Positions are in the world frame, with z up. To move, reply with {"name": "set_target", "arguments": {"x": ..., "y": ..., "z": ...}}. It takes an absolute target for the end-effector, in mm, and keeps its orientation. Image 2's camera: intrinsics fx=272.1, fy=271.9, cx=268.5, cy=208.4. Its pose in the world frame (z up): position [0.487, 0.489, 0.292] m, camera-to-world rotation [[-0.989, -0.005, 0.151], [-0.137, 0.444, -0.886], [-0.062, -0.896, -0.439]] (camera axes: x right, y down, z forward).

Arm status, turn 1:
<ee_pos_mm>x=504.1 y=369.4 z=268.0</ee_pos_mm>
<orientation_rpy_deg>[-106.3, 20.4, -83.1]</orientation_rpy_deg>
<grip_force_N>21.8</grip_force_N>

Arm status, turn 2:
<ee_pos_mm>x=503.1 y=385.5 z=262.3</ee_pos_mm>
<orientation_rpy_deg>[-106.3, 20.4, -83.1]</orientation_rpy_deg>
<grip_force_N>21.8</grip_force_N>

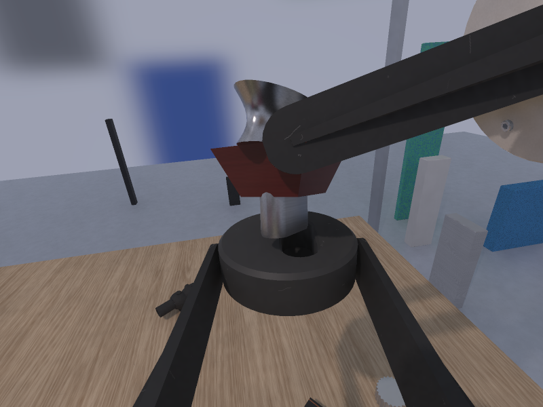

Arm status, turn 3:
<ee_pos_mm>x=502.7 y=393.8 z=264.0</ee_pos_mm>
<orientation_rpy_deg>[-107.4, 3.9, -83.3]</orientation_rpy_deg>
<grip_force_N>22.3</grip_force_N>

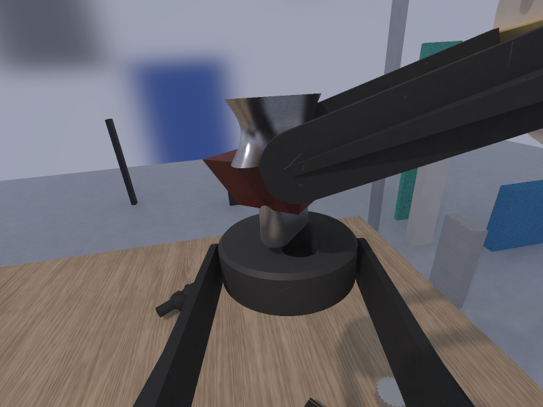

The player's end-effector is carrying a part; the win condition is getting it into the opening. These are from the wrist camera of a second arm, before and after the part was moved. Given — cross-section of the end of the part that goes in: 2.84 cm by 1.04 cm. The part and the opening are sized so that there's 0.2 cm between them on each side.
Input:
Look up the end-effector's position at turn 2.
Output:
x=503.1 y=385.5 z=262.3
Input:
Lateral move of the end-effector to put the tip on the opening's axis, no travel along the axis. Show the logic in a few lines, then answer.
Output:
Now at x=502.7 y=393.8 z=264.0
Move by x=-4.5 y=-5.4 z=-0.3
x: 502.7 - 4.5 = 498.2
y: 393.8 - 5.4 = 388.4
z: 264.0 - 0.3 = 263.7
=> {"name": "set_target", "arguments": {"x": 498.2, "y": 388.4, "z": 263.7}}
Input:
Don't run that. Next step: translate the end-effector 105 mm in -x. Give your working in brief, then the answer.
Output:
Now at x=502.7 y=393.8 z=264.0
Move by x=-105.0 y=0.0 z=0.0
x: 502.7 - 105.0 = 397.7
y: 393.8 + 0.0 = 393.8
z: 264.0 + 0.0 = 264.0
=> {"name": "set_target", "arguments": {"x": 397.7, "y": 393.8, "z": 264.0}}
